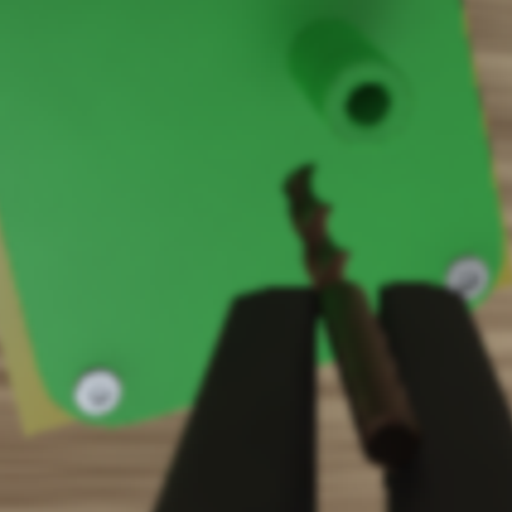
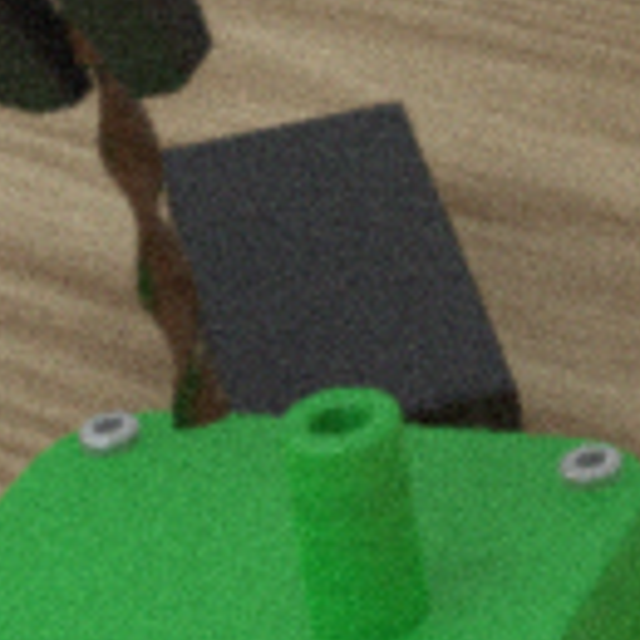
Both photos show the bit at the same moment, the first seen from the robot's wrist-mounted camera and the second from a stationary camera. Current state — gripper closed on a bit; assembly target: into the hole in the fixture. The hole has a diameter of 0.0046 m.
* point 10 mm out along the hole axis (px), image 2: (318, 294)

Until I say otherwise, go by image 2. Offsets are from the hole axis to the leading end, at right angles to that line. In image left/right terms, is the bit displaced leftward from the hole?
Yes

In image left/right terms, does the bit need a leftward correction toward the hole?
No

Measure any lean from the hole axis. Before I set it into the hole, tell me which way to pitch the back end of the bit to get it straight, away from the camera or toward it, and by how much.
Toward the camera by 4°
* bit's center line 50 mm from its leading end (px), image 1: (386, 427)
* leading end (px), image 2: (202, 421)
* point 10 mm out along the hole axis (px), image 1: (398, 138)
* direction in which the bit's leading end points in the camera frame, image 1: [-0.16, -0.20, 0.97]
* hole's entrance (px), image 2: (338, 416)
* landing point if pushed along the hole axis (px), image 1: (295, 171)
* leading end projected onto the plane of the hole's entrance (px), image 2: (206, 441)
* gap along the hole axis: 0.16 cm
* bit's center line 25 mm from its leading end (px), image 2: (117, 107)
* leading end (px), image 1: (299, 177)

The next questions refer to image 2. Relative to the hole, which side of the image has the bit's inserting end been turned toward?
Right

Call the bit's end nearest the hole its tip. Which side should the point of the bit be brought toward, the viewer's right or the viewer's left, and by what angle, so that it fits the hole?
The viewer's left, 5°
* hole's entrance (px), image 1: (369, 105)
